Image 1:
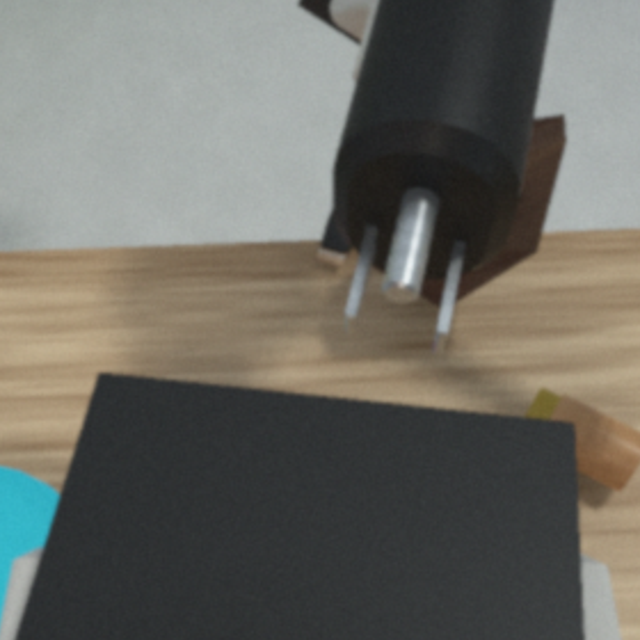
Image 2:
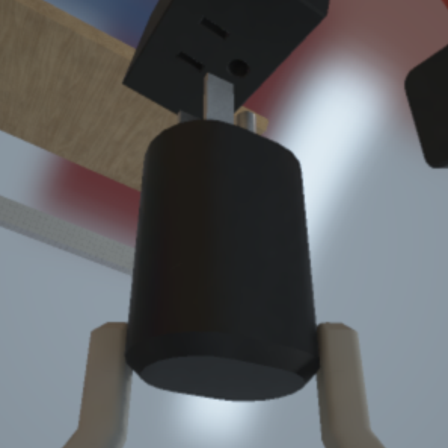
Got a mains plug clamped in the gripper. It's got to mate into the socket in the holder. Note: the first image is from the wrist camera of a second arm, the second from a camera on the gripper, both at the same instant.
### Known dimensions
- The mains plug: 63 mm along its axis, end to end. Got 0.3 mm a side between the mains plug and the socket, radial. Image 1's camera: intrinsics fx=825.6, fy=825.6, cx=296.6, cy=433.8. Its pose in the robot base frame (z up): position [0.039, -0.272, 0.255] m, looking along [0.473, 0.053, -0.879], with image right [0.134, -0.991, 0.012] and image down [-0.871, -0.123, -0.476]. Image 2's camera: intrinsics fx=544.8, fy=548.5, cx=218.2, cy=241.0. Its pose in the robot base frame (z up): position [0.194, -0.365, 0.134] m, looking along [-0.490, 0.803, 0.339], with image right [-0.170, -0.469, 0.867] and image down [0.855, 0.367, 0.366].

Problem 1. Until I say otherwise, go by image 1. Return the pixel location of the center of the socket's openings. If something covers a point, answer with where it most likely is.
(333, 455)

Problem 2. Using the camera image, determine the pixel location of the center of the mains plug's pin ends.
(396, 318)

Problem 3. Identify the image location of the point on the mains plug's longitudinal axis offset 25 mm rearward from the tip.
(429, 169)

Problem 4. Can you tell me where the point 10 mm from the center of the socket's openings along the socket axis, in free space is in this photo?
(342, 389)

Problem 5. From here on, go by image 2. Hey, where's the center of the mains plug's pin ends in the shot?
(224, 107)

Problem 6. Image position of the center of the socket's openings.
(218, 56)

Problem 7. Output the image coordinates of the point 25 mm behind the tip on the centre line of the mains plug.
(224, 197)

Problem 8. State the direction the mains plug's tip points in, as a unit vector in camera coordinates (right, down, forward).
[0.01, -0.85, 0.52]

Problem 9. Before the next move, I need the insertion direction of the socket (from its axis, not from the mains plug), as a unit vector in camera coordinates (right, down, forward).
[0.21, -0.84, 0.50]

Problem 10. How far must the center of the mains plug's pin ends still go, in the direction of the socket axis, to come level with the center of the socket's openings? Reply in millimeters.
20.5 mm

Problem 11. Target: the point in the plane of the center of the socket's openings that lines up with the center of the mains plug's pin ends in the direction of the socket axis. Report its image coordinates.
(240, 47)

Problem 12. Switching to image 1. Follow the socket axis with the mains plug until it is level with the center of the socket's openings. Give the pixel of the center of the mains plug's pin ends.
(384, 449)

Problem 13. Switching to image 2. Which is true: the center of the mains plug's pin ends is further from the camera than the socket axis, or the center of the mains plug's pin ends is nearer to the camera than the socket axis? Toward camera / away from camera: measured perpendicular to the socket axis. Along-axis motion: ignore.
Nearer

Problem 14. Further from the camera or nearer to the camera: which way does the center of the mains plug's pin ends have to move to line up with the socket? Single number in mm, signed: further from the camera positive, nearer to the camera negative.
4.9

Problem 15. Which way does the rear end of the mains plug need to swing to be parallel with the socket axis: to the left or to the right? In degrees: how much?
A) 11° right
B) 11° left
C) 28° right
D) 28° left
B

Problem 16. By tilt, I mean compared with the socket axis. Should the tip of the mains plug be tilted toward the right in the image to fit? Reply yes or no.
yes

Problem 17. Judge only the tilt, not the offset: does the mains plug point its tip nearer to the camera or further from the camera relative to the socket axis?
Further

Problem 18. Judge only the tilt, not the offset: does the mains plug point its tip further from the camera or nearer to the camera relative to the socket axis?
Further

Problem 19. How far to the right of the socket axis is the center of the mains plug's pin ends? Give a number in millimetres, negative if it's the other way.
4.6

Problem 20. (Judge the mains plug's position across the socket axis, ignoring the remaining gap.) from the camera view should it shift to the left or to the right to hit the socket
to the left
